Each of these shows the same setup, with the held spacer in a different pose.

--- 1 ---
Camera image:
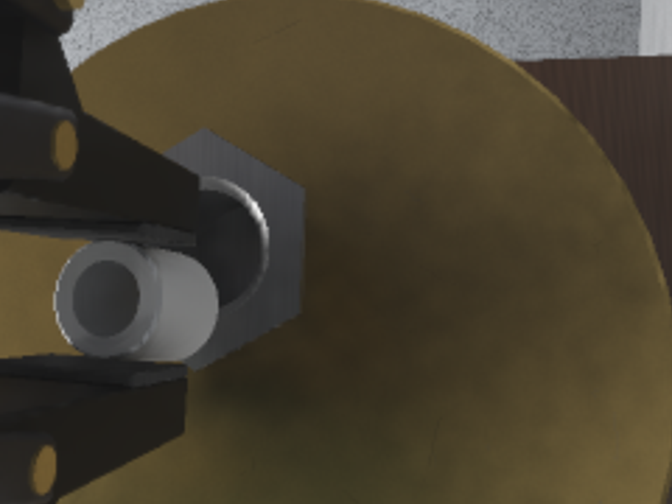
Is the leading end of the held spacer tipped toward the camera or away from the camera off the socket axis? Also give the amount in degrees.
toward, 4.3°
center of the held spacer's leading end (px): [168, 307]
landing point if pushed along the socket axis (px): [190, 308]

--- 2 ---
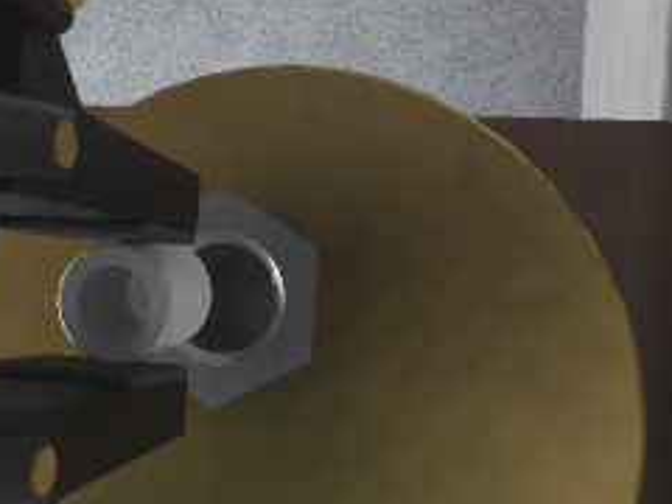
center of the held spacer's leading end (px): [159, 293]
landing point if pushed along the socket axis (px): [204, 294]

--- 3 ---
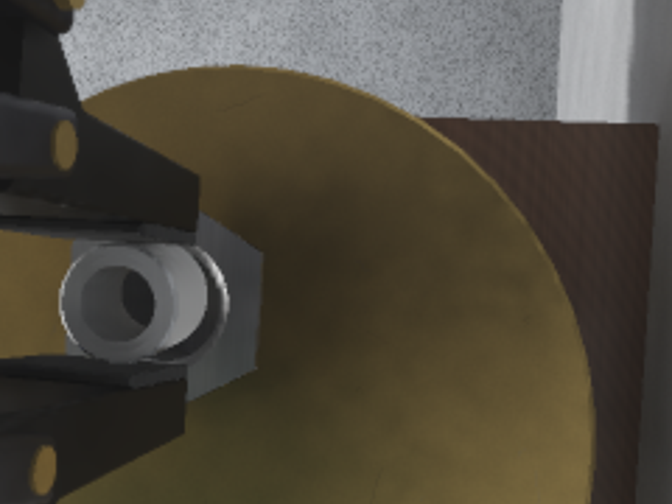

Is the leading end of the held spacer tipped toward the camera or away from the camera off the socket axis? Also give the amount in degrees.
away, 3.3°
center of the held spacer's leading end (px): [154, 293]
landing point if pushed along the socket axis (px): [188, 294]

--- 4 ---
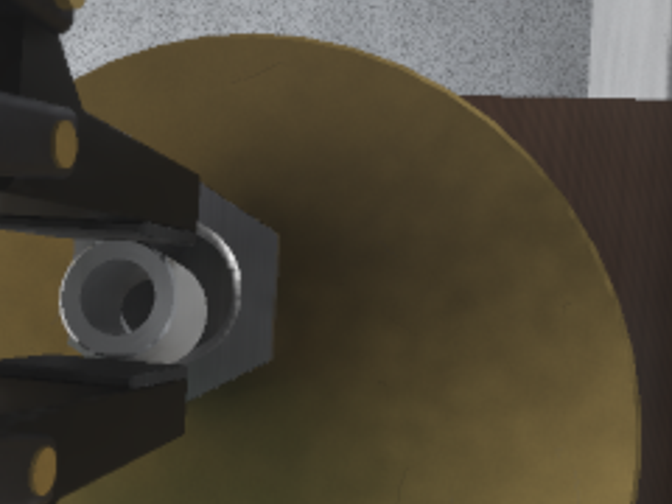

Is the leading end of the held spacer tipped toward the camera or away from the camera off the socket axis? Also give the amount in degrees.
away, 4.8°
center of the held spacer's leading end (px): [153, 312]
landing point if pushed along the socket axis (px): [168, 312]

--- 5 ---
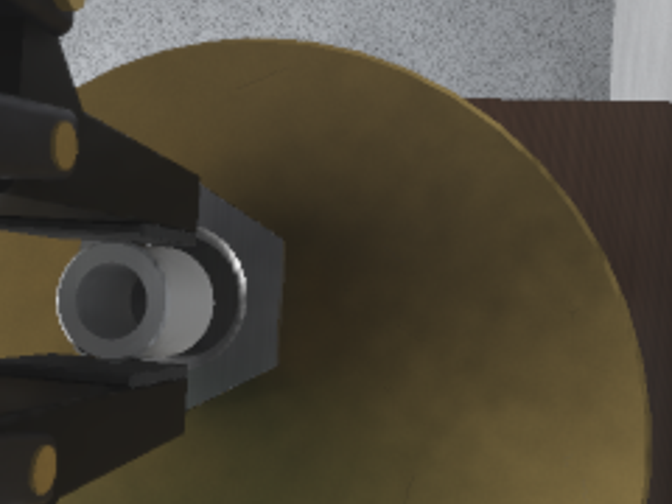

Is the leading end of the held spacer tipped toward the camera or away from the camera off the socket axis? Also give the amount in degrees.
toward, 0.4°
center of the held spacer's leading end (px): [161, 301]
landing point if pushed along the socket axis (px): [176, 301]

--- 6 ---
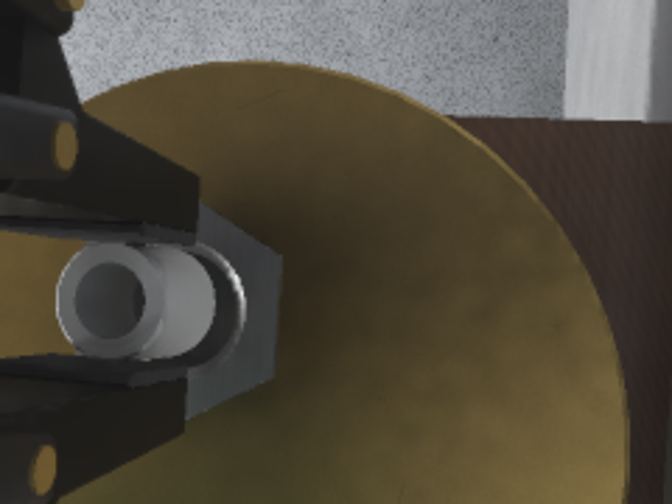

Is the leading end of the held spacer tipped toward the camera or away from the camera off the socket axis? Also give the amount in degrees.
toward, 5.0°
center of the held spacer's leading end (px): [163, 302]
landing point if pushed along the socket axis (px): [186, 302]

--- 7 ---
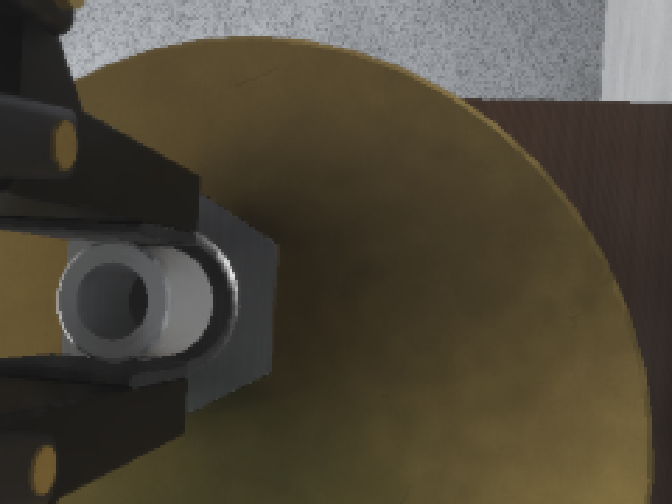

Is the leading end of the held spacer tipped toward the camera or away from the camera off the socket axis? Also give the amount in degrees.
0.0°
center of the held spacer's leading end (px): [160, 301]
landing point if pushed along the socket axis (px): [165, 301]

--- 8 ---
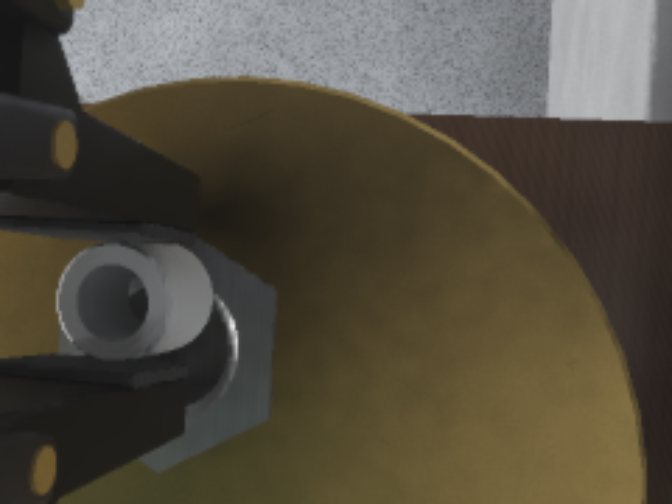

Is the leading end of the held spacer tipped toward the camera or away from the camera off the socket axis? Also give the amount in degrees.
toward, 3.3°
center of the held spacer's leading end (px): [160, 296]
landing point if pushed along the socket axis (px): [161, 296]
